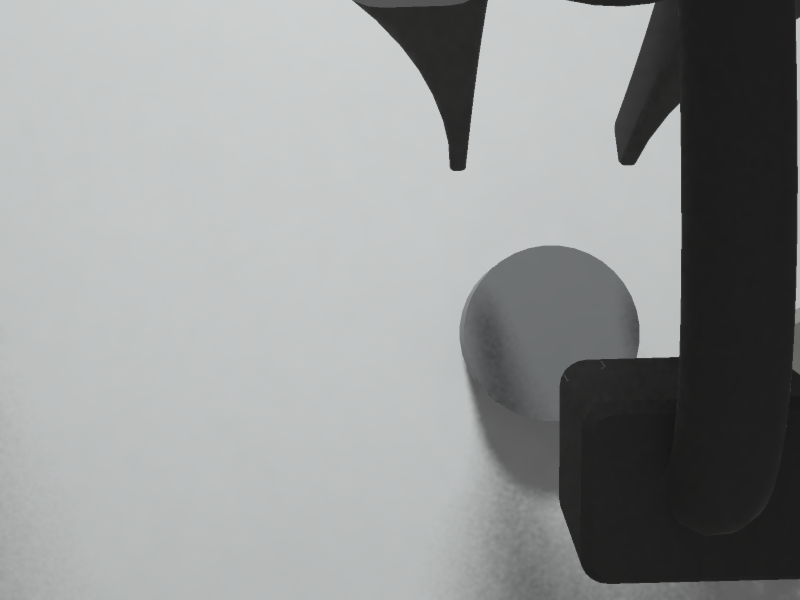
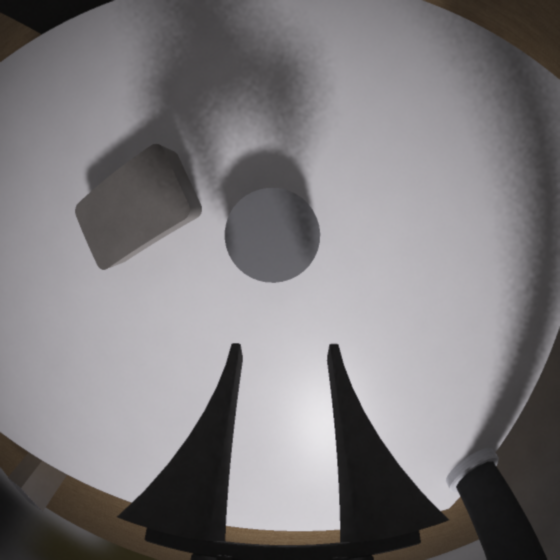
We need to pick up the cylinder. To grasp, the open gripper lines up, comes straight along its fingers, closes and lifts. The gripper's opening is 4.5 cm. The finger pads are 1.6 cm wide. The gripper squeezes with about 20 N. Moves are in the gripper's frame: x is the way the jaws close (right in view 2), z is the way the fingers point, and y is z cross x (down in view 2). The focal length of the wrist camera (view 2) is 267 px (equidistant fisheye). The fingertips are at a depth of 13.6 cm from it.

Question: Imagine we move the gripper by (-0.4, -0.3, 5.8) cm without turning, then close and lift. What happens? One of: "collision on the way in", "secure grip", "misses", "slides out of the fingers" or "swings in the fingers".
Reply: slides out of the fingers

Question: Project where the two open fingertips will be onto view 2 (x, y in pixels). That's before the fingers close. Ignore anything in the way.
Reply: (245, 282) and (311, 282)

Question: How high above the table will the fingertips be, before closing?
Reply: 1.3 cm

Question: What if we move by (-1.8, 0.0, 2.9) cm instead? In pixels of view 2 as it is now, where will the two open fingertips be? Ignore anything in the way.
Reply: (218, 314) and (292, 314)

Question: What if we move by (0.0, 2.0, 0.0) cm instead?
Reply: (245, 372) and (324, 372)

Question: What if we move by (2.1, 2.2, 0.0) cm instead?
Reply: (281, 375) and (357, 373)

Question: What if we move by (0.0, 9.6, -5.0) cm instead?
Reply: (251, 483) and (315, 484)
